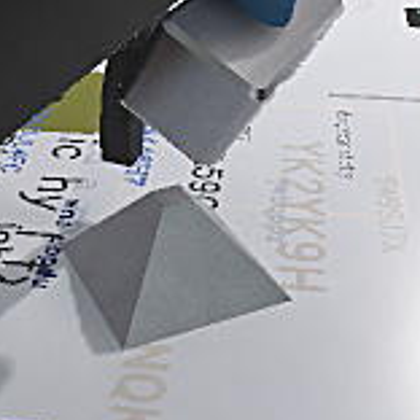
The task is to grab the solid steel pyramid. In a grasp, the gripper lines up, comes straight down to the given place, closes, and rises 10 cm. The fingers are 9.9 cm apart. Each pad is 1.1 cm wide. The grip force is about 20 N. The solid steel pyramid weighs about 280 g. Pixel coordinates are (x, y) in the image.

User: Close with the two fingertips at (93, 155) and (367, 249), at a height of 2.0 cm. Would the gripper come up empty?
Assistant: Yes
